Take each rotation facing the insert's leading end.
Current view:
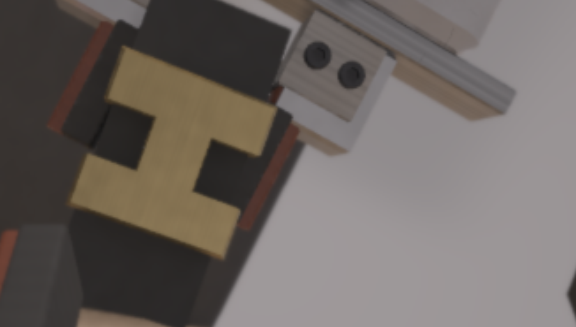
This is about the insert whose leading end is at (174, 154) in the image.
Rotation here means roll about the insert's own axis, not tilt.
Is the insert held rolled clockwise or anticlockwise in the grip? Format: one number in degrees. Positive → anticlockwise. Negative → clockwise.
7.6
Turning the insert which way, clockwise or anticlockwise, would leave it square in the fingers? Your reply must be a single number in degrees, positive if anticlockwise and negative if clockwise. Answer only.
-7.6
